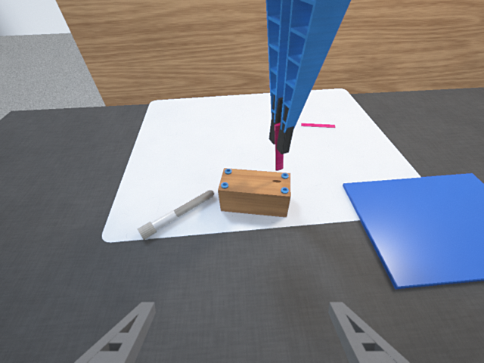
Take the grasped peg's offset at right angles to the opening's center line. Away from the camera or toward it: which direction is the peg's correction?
Toward the camera.
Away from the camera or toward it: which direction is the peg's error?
Away from the camera.
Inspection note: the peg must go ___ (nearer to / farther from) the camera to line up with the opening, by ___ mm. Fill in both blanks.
Nearer to, 2.6 mm
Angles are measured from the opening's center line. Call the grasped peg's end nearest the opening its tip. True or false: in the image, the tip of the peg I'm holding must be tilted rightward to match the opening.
False
